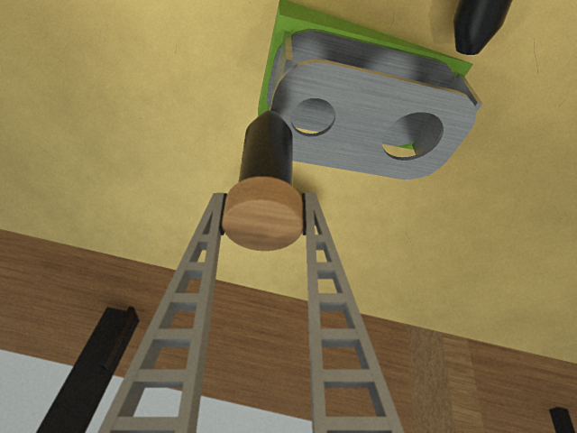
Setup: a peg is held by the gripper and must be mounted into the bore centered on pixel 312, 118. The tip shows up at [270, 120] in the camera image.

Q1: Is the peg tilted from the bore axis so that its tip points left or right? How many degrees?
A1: 2° right
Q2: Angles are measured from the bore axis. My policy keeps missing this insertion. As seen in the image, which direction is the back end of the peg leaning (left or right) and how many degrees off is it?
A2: Left, 2 degrees
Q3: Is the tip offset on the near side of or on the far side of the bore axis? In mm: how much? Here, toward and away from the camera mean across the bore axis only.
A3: 2.8 mm to the near side
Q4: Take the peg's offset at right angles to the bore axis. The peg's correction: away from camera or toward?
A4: Away from the camera.
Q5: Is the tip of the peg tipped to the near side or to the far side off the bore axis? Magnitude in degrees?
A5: 1° to the far side
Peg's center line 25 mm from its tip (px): [267, 153]
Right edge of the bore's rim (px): [335, 116]
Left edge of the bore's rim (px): [290, 119]
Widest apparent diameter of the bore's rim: 45 px
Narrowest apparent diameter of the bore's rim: 38 px
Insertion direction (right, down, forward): [-0.03, -0.77, 0.64]
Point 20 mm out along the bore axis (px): [316, 144]
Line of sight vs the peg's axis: 34°
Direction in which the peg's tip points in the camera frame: [0.01, -0.76, 0.65]
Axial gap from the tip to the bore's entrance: 3.7 mm
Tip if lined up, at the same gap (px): [313, 122]
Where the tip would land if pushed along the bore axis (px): [270, 116]
